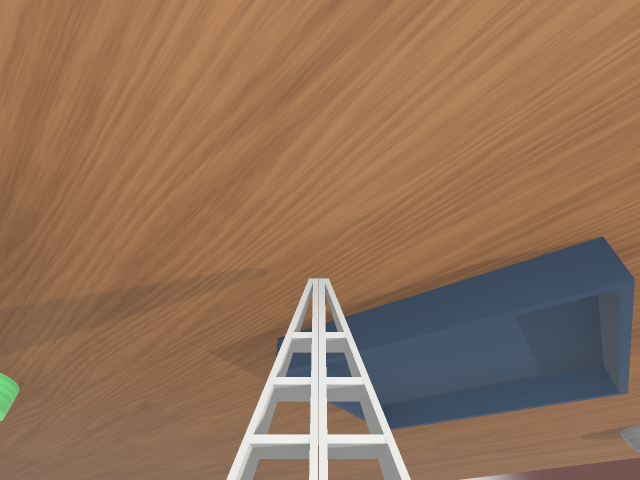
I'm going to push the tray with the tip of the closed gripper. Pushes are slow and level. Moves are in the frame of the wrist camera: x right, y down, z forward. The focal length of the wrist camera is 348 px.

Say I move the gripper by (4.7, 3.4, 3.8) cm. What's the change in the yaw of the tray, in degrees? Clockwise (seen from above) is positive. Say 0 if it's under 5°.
0
